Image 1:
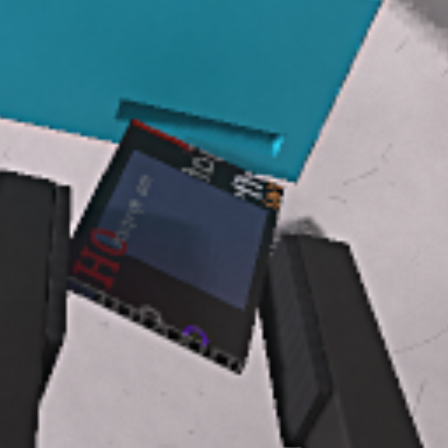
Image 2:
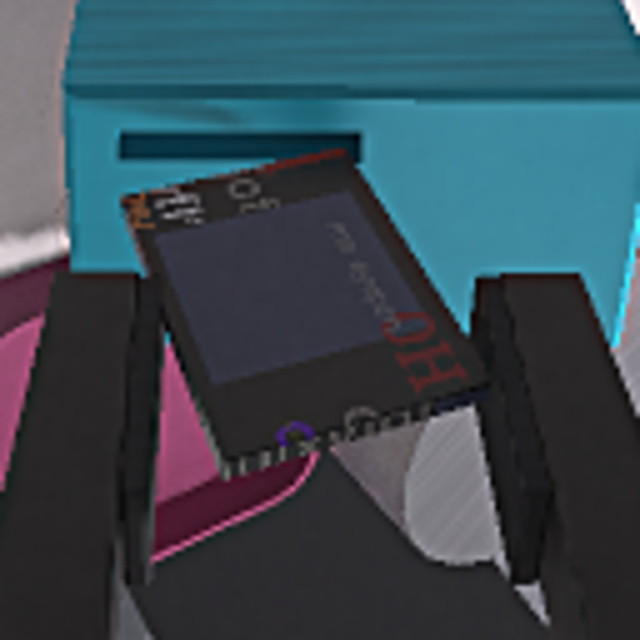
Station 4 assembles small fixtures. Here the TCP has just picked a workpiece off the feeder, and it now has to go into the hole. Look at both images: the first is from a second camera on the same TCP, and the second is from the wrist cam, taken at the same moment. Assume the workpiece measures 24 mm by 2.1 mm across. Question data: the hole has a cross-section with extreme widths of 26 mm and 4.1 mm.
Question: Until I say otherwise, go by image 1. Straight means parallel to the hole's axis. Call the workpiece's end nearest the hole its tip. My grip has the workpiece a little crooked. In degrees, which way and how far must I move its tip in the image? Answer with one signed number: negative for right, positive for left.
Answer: 17°

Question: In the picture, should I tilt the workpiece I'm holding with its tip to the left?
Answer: Yes
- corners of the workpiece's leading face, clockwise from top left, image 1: (132, 117), (284, 186), (279, 197), (128, 128)
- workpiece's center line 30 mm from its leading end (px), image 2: (353, 410)
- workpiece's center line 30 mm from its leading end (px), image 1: (150, 309)

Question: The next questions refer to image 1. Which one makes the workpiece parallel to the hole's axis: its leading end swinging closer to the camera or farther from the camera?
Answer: closer

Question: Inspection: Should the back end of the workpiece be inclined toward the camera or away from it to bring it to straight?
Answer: The back end should be inclined 8° away from the camera.
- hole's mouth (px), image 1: (199, 127)
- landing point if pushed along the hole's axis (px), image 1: (201, 131)
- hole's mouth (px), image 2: (239, 146)
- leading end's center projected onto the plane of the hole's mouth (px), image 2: (235, 142)
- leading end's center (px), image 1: (205, 156)
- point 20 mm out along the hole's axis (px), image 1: (213, 228)
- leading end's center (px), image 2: (235, 177)

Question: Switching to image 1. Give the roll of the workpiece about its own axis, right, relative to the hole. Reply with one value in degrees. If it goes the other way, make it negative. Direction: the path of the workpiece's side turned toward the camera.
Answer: 0

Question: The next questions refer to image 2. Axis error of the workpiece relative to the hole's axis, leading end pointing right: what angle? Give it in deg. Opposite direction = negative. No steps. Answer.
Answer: -19

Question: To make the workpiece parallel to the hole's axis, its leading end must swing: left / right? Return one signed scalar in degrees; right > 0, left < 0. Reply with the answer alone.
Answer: 19
